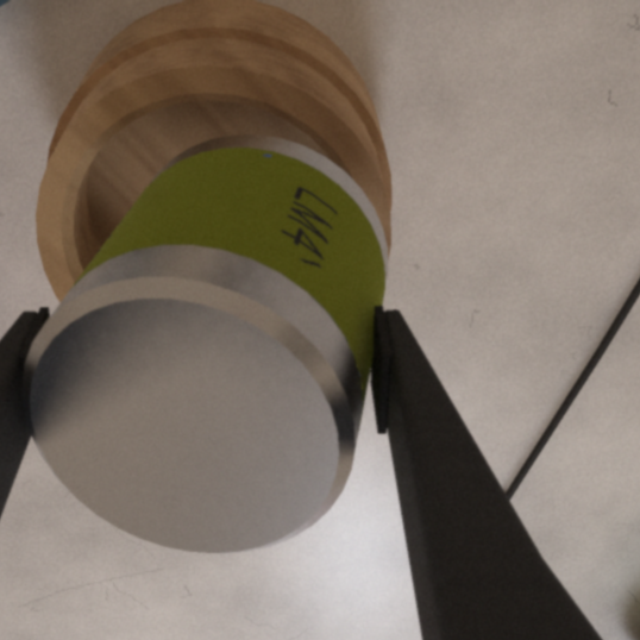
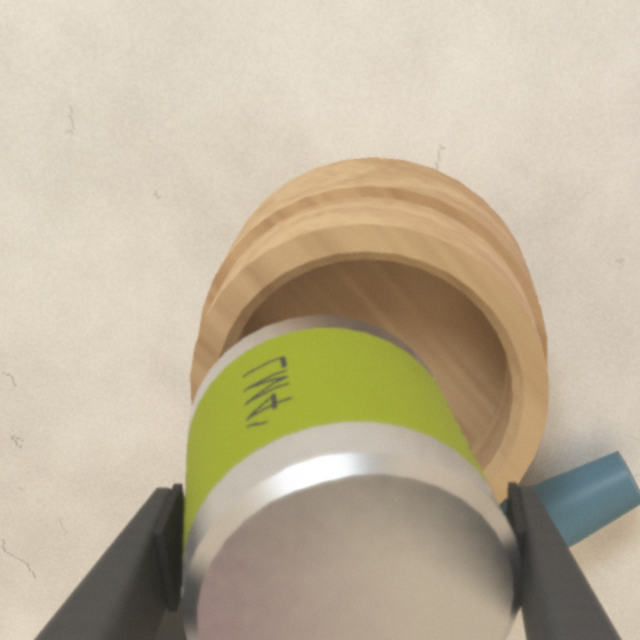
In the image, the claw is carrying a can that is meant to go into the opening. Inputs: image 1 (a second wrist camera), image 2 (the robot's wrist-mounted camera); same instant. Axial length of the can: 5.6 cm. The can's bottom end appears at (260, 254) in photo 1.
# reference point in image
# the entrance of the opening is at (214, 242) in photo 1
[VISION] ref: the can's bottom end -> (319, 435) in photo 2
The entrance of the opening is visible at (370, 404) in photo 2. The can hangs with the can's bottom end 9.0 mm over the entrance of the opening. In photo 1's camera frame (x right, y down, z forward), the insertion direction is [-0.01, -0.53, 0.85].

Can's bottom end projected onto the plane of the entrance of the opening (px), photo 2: (323, 413)
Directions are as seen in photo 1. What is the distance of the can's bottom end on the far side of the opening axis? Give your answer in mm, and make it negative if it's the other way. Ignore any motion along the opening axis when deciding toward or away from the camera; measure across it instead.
-3.0
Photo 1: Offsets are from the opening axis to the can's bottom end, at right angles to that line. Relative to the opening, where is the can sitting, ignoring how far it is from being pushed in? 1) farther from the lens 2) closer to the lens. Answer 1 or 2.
2
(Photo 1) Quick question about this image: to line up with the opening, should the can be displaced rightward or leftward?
It should be displaced leftward.
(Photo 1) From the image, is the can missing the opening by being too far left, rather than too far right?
No
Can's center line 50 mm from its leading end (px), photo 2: (354, 589)
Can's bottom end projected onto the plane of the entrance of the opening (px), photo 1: (261, 232)
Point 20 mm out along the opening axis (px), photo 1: (208, 292)
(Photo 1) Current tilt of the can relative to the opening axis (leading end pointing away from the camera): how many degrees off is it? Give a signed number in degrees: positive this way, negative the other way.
-1.5
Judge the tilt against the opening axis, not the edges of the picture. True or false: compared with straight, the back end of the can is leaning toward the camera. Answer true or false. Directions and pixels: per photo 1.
false
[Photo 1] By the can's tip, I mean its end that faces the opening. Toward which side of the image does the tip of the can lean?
Right
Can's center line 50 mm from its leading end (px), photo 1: (191, 412)
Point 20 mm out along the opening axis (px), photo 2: (366, 453)
